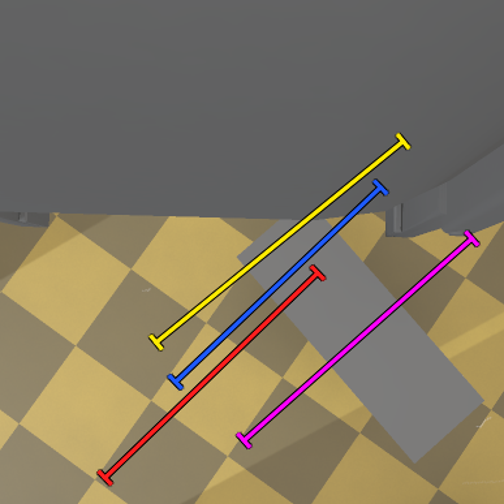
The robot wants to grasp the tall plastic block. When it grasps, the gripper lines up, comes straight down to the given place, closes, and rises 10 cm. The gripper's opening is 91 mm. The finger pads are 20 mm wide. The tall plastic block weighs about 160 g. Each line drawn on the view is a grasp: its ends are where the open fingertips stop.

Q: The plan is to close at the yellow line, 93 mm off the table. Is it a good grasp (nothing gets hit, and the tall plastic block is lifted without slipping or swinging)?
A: Yes
